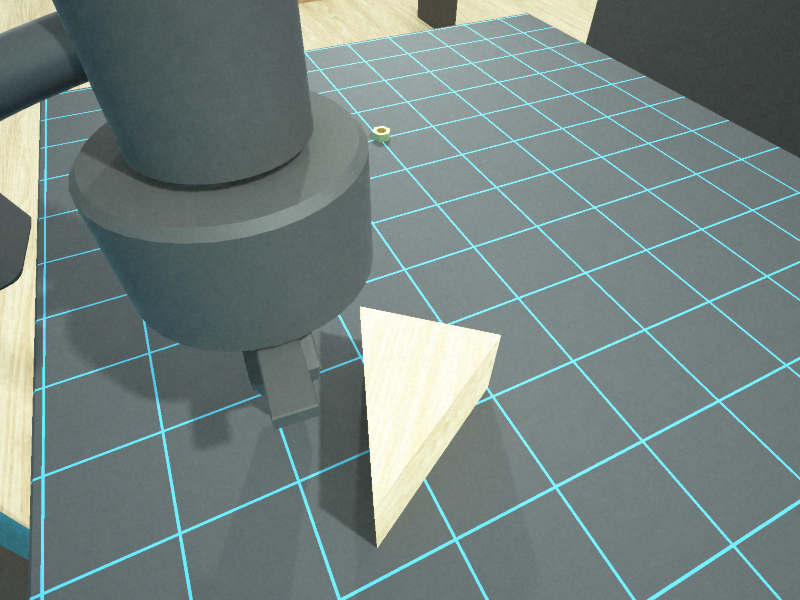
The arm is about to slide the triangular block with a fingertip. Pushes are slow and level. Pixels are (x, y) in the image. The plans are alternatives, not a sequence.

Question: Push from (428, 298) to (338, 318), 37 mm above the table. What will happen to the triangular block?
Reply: It slides, and turns counterclockwise by about 20° (seen from above).

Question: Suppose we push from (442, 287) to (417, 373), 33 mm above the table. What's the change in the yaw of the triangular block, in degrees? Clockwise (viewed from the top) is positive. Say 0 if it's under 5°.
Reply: 0

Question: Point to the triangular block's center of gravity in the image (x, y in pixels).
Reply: (412, 398)
